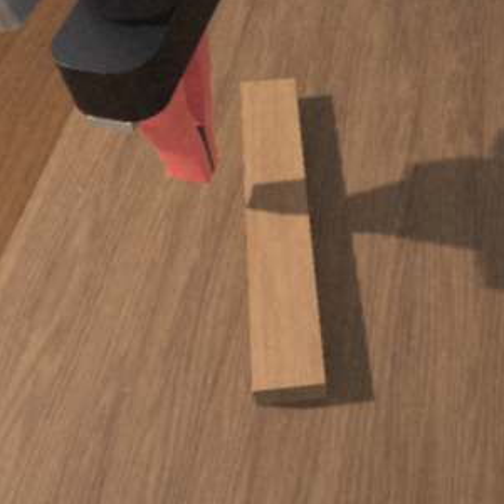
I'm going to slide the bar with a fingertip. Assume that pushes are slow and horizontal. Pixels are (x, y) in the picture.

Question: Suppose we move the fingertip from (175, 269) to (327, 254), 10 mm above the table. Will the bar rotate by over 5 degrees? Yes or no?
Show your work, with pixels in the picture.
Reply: In the picture, it goes mostly right.
The center of mass is at (278, 220).
The push's line passes below the center of mass.
Pushing right, below the center of mass, turns it counterclockwise.
Answer: Yes
